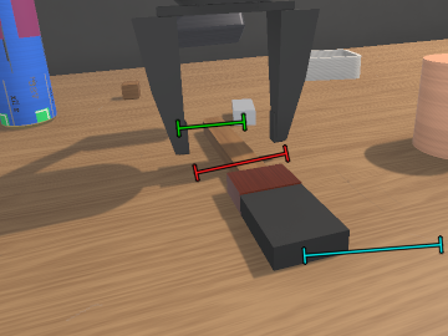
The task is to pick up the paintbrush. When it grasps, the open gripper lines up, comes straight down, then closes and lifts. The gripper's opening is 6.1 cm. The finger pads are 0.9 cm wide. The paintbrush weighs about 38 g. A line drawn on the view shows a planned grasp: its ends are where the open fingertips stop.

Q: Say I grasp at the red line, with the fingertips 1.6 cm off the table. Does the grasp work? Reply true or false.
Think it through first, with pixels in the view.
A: Open fingertips: (196, 172) and (286, 153)
Way in: clear.
Between the pads: nothing. They close 0.3 cm short of it.
Answer: false
